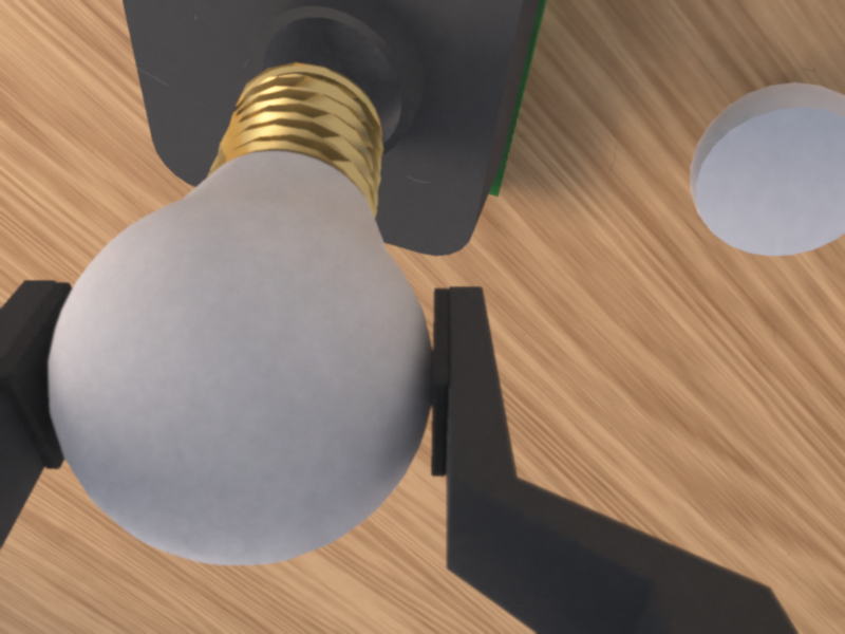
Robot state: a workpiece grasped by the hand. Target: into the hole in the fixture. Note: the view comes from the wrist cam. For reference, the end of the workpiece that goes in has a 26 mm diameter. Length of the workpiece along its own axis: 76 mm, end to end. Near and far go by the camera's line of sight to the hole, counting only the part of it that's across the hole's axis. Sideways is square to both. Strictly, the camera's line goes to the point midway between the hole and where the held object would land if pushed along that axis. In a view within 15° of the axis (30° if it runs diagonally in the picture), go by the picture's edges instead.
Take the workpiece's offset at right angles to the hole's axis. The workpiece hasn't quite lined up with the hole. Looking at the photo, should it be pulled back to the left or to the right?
It should be pulled back to the left.
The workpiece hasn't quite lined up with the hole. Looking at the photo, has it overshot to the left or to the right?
It has overshot to the right.
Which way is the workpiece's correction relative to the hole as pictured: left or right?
Left
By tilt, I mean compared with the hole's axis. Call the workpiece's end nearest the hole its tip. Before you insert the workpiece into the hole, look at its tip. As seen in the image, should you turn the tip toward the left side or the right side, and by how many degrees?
The right side, 12 degrees
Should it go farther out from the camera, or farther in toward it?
Farther in toward the camera, 1.6 mm.
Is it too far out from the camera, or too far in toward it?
Too far out from the camera, 1.6 mm.
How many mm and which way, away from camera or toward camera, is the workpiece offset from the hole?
1.6 mm away from the camera.
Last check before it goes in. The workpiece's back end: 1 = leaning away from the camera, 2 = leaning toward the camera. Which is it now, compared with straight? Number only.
2
